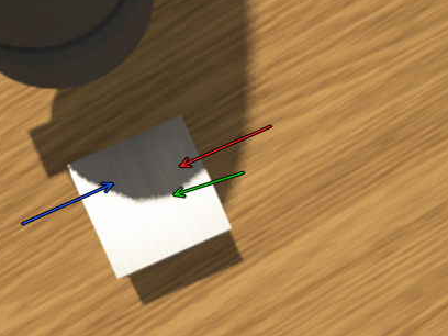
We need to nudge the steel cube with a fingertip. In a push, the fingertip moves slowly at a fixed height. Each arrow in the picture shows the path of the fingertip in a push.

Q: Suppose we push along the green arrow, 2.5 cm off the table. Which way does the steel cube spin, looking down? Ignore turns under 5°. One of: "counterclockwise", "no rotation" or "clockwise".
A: no rotation
